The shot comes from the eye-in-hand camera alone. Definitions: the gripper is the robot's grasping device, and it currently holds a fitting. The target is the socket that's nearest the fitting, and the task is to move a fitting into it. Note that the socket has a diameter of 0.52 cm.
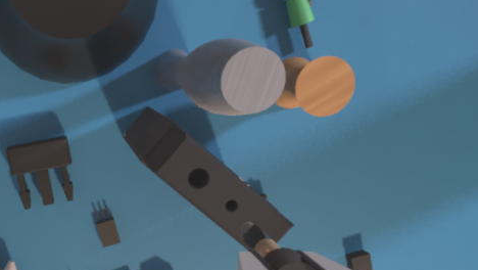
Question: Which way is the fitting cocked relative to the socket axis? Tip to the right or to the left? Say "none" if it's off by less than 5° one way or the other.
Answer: Right
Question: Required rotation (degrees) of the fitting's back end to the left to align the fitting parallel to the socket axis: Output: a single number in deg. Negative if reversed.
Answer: -7
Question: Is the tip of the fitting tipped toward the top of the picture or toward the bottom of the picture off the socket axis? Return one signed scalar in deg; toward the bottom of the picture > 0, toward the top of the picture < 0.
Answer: 4
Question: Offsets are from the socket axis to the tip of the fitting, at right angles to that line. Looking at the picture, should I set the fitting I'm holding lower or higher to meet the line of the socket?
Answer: higher
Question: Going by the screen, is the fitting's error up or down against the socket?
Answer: The error is down on the screen.
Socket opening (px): x=231, y=205
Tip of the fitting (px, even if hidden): x=246, y=227
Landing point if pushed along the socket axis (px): x=231, y=212
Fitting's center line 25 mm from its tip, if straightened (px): x=269, y=248
